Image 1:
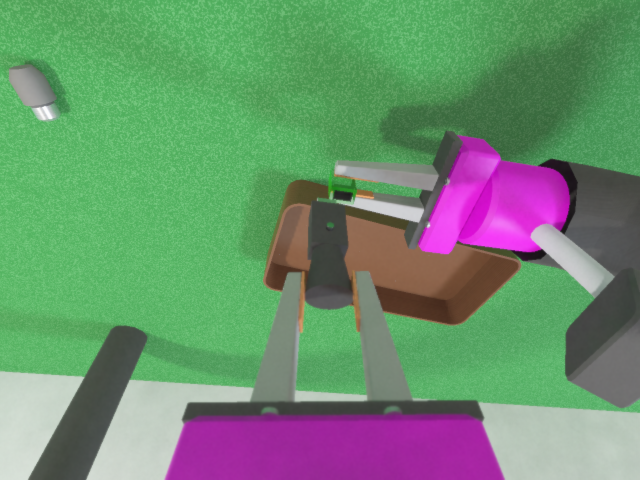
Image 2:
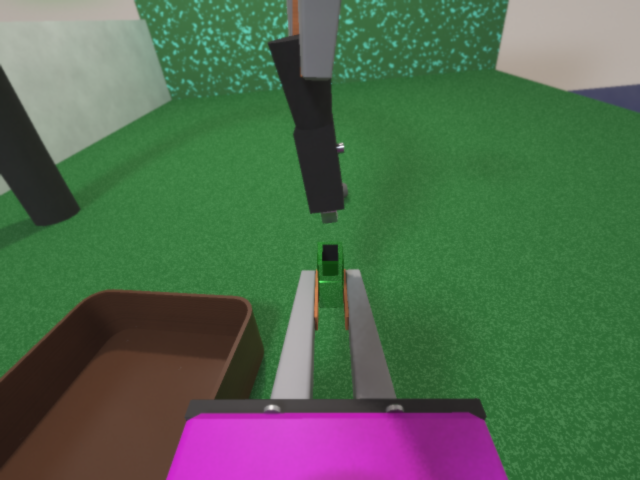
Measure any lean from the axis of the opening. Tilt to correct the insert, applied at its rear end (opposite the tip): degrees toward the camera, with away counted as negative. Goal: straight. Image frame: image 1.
8°
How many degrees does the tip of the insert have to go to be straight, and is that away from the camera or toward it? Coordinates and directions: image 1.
8°, away from the camera
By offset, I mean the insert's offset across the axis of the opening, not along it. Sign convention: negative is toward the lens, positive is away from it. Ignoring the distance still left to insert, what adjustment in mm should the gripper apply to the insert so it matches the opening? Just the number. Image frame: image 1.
3
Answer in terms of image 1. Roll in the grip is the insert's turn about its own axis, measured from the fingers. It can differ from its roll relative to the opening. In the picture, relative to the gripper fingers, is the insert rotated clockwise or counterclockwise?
It's rotated clockwise.
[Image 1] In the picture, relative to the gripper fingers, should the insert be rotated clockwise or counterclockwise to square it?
It should be rotated counterclockwise.
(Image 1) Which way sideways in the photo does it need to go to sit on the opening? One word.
right
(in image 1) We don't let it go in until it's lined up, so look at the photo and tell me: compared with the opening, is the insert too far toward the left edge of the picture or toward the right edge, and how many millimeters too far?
Toward the left edge, 11 mm
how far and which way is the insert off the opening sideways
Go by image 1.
11 mm left
